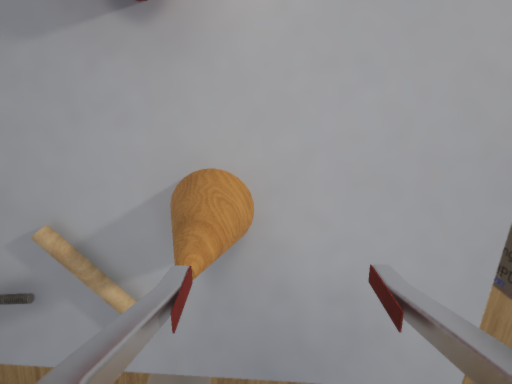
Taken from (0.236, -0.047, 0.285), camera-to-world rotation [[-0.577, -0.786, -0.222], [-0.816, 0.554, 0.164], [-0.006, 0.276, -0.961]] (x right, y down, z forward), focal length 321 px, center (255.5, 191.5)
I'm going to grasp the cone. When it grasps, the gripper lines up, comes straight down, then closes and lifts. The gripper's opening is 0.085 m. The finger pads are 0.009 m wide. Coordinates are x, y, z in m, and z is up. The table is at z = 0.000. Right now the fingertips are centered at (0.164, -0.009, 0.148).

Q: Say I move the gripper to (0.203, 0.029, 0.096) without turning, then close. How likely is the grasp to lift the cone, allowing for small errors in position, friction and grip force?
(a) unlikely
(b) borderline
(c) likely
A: a

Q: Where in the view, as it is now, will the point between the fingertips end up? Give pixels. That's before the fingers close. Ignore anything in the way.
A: (189, 215)

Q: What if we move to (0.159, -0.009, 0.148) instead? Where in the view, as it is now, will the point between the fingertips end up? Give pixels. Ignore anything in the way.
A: (286, 281)

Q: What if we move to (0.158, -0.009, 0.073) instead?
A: (277, 224)
